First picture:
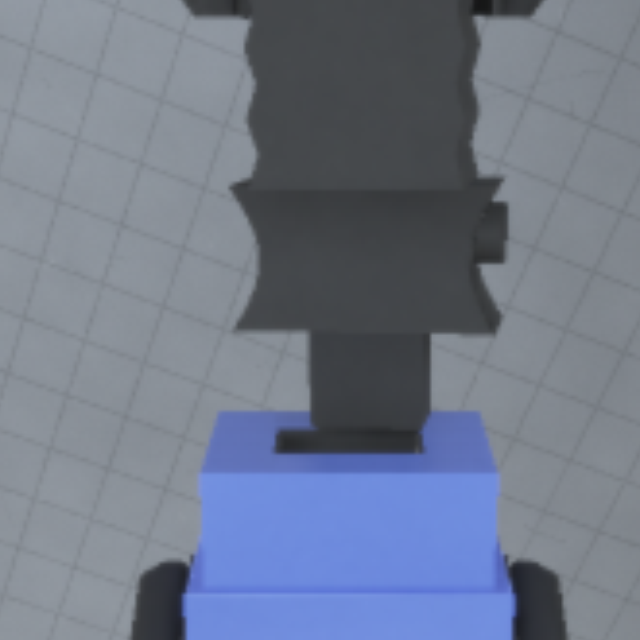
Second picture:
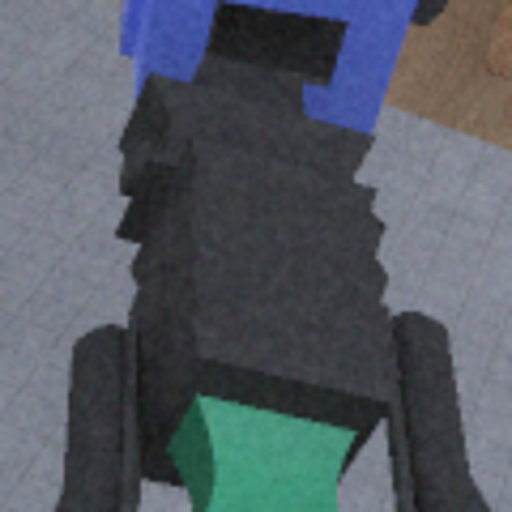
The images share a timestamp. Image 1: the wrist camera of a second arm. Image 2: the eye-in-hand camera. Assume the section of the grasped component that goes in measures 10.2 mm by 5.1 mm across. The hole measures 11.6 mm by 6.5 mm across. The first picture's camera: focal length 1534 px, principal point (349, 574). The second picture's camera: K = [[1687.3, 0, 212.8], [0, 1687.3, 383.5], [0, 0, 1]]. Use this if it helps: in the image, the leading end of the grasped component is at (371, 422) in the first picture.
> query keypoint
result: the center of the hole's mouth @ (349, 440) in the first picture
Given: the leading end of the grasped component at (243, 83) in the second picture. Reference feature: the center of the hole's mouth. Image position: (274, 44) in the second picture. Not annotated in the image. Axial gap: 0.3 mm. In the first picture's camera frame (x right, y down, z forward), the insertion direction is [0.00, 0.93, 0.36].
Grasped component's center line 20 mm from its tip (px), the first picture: (369, 194)
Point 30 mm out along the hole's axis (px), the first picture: (349, 79)
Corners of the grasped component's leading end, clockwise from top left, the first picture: (322, 415), (427, 417), (421, 430), (313, 427)
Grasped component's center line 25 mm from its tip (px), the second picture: (252, 261)
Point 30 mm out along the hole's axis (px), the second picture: (288, 252)
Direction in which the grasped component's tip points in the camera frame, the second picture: [-0.02, -0.75, 0.67]
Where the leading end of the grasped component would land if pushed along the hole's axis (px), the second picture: (243, 81)
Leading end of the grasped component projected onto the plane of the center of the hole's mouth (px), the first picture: (371, 425)

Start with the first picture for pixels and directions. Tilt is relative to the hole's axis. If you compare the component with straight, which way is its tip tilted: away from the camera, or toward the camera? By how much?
Toward the camera, 2 degrees

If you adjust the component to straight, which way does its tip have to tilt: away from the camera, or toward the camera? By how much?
Away from the camera, 2 degrees

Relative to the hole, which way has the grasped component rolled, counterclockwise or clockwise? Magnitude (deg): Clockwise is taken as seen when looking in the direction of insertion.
9 degrees clockwise

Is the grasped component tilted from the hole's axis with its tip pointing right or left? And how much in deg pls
1 degree right

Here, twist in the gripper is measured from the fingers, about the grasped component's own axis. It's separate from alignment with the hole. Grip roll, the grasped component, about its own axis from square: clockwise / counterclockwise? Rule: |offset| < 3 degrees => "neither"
Clockwise

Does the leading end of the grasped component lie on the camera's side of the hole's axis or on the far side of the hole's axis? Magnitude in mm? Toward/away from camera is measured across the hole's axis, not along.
4.8 mm to the far side

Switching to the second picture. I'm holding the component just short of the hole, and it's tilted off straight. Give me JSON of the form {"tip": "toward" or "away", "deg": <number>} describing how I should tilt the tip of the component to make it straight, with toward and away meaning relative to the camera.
{"tip": "away", "deg": 2}

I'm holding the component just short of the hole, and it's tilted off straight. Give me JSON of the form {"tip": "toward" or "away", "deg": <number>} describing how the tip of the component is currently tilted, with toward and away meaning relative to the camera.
{"tip": "toward", "deg": 2}

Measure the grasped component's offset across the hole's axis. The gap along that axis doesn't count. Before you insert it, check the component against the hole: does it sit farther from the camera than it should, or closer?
Farther

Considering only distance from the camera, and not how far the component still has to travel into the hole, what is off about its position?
It is too far from the camera
